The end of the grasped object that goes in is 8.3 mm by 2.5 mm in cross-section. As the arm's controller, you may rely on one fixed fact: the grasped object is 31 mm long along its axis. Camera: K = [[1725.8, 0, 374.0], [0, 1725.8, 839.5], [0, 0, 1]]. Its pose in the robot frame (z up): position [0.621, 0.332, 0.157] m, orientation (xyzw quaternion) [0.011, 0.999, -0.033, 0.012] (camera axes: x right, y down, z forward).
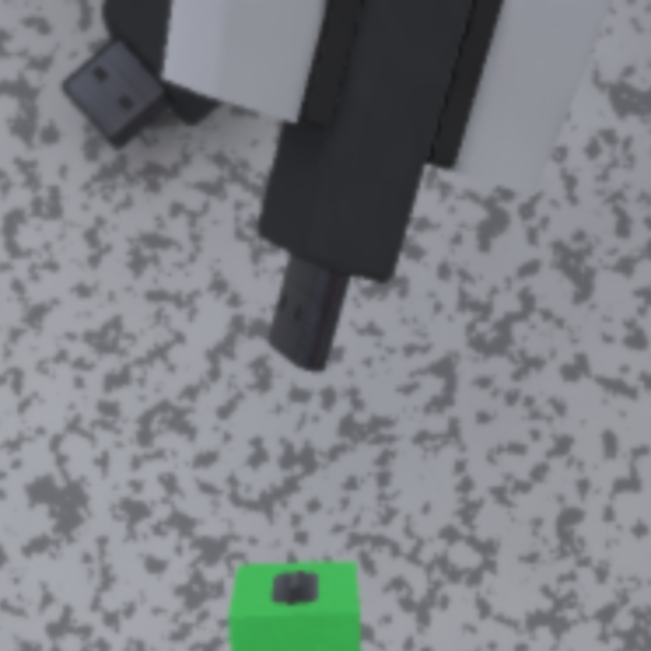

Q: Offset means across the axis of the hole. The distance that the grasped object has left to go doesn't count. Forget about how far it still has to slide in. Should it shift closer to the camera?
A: Yes
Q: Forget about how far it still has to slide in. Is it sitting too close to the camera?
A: No
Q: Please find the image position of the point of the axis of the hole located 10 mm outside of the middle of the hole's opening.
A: [288, 429]
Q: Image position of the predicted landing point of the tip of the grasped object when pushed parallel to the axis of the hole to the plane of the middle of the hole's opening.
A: [302, 531]
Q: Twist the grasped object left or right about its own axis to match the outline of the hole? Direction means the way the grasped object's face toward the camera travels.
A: left
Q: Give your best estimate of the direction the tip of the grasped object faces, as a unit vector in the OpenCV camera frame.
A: [-0.28, 0.88, 0.38]
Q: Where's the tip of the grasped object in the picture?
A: [294, 358]
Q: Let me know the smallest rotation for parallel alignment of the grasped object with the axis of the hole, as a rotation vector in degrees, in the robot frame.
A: [1, 8, 16]
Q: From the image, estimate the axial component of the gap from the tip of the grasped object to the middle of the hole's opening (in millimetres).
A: 12
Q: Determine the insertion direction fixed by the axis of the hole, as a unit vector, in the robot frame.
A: [0.00, 0.90, -0.44]
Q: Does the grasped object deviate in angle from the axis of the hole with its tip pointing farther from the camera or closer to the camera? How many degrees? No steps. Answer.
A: 2° farther
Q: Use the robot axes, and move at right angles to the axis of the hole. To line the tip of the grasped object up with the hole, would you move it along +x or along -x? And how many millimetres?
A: 0 mm
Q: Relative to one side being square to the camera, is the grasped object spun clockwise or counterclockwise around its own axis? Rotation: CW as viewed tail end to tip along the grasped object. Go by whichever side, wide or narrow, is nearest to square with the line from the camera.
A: counterclockwise
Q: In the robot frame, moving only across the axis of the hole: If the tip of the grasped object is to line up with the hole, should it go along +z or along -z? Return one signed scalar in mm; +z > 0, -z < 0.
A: 15
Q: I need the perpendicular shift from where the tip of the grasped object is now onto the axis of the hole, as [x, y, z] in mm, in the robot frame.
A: [-0.4, 7.3, 15.0]
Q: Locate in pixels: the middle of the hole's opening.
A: [295, 587]
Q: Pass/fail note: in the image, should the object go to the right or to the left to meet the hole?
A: To the left
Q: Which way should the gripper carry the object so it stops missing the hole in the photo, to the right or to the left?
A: It should carry it to the left.
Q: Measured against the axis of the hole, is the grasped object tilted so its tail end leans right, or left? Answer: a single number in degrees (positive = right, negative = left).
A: 18
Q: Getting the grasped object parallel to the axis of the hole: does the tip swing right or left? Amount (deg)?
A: 18° right
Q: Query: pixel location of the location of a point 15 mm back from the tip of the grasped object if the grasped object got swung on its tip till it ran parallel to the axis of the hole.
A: [284, 129]
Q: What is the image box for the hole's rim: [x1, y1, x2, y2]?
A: [271, 571, 319, 604]
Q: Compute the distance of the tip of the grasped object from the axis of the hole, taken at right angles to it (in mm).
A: 17
